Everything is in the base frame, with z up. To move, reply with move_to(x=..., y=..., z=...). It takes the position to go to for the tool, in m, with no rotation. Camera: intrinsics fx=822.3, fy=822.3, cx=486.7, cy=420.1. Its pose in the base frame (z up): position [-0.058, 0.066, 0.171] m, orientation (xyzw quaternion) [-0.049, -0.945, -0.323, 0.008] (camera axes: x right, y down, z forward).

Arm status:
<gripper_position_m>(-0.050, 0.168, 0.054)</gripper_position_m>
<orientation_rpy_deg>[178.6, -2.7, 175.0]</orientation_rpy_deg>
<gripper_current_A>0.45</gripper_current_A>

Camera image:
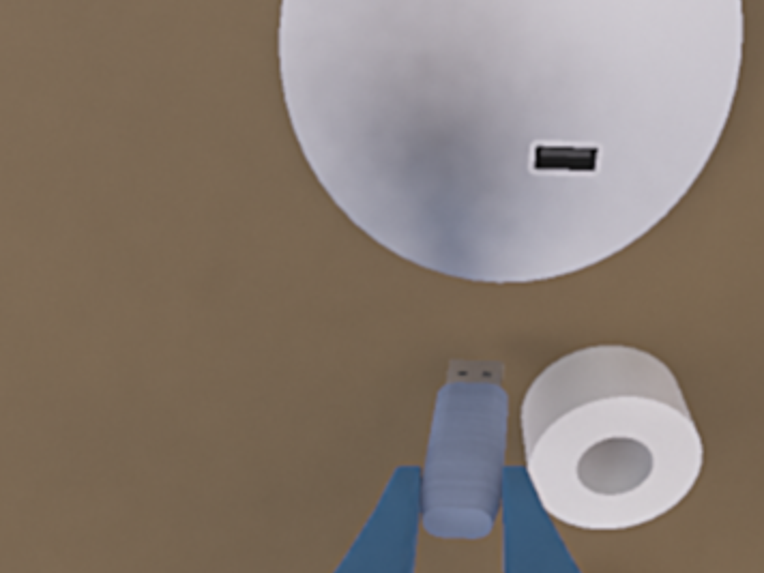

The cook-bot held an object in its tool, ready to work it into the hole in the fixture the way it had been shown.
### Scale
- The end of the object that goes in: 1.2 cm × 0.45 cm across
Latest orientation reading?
[178.6, -2.7, 175.0]
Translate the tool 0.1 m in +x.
move_to(x=0.050, y=0.168, z=0.054)
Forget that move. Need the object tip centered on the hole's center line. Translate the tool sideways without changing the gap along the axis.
move_to(x=-0.072, y=0.123, z=0.054)
